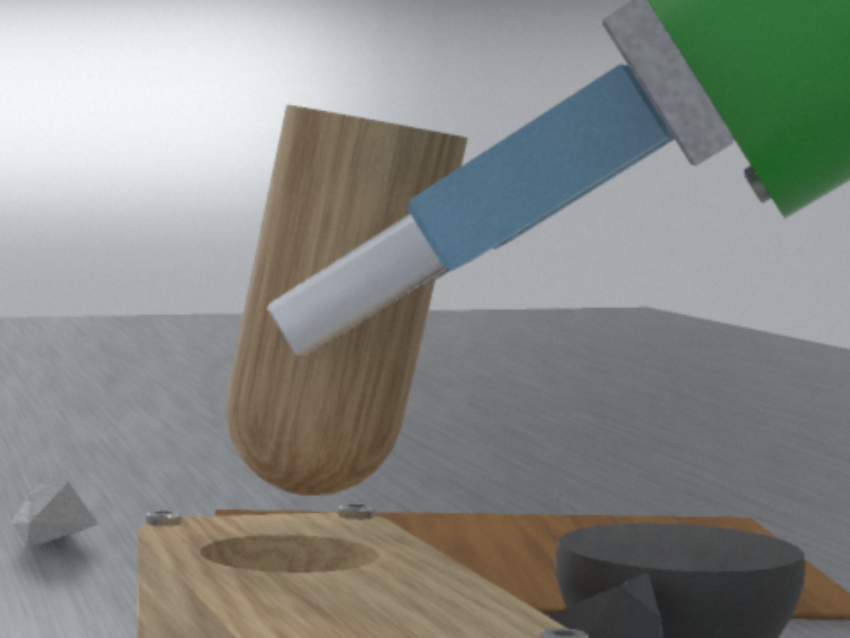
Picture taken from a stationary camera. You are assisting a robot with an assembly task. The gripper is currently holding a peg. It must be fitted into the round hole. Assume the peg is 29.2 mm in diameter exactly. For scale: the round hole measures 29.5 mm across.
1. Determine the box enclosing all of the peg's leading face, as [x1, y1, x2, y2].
[278, 486, 312, 495]

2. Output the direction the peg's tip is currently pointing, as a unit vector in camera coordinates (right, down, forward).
[-0.18, 0.96, 0.22]

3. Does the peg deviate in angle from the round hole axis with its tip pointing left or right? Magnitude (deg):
11° left

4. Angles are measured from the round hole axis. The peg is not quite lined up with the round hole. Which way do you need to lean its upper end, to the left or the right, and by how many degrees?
To the left, 11°

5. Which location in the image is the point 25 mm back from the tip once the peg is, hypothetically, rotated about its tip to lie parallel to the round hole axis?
(298, 341)

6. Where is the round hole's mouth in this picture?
(289, 552)

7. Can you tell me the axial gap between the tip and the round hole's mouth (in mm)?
10

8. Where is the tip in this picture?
(295, 491)

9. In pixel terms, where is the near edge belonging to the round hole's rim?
(288, 572)

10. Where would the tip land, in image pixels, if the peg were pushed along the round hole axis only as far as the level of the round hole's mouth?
(294, 548)

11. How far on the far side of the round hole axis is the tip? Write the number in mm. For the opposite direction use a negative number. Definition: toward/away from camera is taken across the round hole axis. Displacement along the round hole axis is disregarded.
+4

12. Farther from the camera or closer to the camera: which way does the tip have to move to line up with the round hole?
closer

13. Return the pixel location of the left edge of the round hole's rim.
(200, 550)
